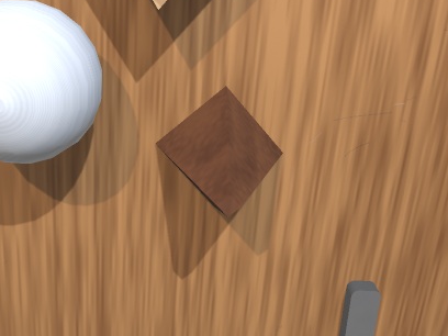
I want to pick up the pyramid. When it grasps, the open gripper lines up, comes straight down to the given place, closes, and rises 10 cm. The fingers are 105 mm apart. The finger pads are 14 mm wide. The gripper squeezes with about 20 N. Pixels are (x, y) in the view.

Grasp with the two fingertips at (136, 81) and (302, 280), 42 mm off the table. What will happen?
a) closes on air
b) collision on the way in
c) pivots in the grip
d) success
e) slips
d
